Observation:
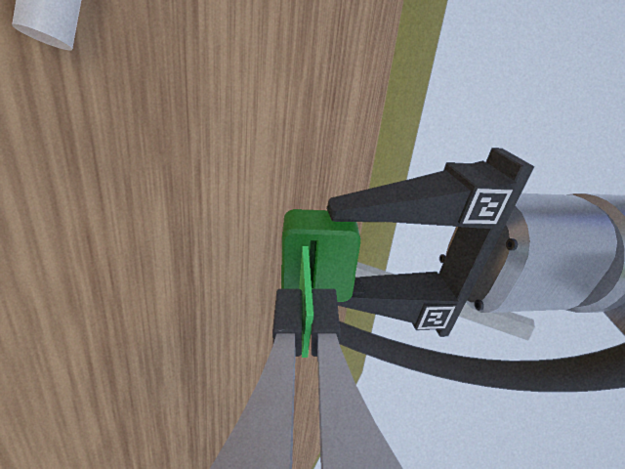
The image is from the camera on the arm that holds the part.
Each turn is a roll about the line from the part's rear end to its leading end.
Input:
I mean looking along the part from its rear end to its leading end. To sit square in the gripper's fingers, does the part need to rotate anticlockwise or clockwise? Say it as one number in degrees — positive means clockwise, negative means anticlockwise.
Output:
-4

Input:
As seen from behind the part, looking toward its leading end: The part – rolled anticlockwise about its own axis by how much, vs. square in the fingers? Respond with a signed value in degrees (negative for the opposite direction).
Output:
-4

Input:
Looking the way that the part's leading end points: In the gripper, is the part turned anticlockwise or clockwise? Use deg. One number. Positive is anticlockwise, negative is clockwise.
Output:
-4

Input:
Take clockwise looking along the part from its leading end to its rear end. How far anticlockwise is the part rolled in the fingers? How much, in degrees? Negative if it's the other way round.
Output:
4
